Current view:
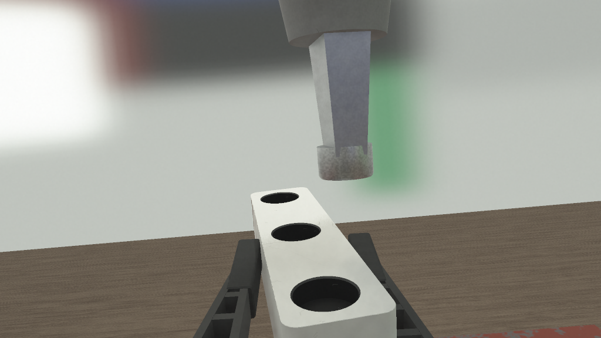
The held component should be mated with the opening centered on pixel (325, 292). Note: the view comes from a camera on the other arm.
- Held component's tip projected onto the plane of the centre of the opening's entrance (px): (350, 257)
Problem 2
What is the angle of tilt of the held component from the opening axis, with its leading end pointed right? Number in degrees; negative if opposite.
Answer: 1
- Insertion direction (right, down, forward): [0.07, 0.97, 0.22]
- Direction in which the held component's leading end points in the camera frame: [0.08, 0.99, 0.13]
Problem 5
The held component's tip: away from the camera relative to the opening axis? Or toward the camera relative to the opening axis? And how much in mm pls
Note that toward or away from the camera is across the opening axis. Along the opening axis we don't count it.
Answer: Away, 23.3 mm
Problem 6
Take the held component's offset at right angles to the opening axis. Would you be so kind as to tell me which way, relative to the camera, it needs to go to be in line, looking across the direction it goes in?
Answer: Toward the camera
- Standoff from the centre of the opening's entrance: 29.6 mm
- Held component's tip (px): (346, 176)
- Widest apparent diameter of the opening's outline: 66 px
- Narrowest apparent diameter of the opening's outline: 34 px
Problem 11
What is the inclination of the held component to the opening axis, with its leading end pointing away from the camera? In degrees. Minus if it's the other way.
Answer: -5
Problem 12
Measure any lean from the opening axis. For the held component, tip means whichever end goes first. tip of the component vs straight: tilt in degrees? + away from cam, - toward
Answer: -5°
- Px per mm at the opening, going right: 3.3
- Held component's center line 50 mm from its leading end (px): (336, 22)
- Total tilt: 5 deg
